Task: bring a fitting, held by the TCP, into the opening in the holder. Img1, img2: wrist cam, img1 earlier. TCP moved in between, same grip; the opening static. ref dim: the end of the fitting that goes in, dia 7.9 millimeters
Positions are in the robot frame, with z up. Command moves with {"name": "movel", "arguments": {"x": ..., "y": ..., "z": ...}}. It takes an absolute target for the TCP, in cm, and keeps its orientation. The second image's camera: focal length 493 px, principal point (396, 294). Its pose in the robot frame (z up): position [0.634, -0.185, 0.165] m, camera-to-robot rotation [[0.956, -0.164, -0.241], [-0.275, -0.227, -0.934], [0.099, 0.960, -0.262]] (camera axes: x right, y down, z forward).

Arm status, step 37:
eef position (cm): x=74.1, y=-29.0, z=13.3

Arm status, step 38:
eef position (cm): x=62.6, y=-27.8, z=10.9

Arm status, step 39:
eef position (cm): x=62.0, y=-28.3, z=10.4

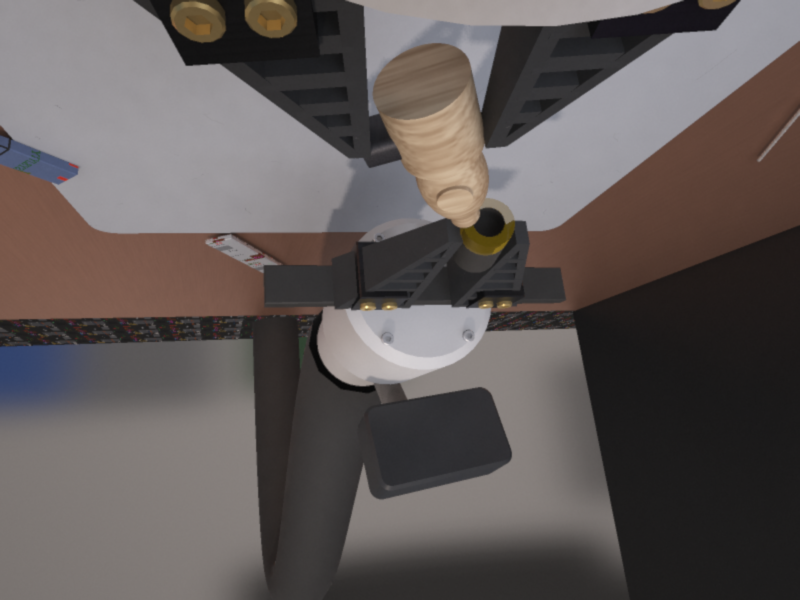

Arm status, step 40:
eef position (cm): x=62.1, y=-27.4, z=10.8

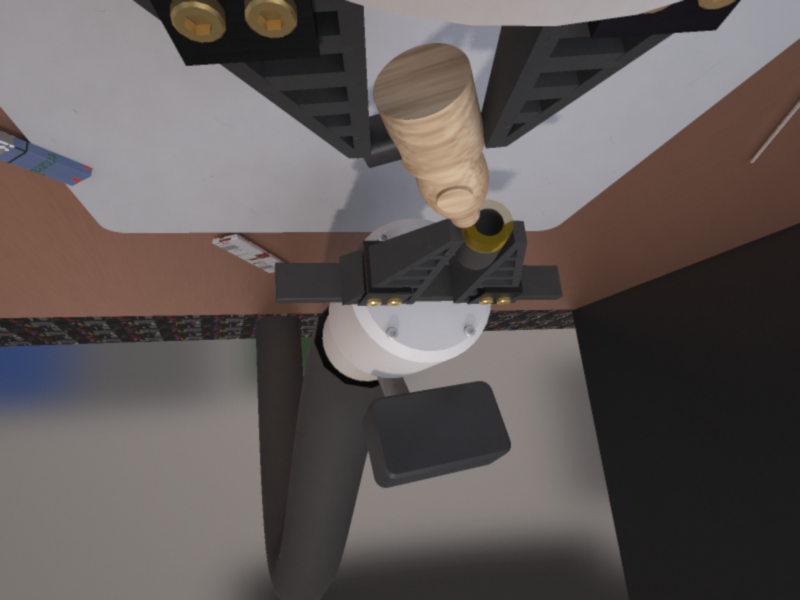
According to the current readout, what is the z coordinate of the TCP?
10.8

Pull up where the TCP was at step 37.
x=74.1, y=-29.0, z=13.3
